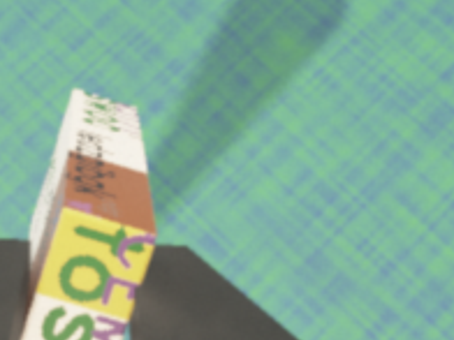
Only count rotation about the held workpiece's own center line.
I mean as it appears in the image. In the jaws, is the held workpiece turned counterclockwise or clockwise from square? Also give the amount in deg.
Clockwise, 15°
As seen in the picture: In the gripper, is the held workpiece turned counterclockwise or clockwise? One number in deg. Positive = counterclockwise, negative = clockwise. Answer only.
-15
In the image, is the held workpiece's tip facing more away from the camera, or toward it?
Away
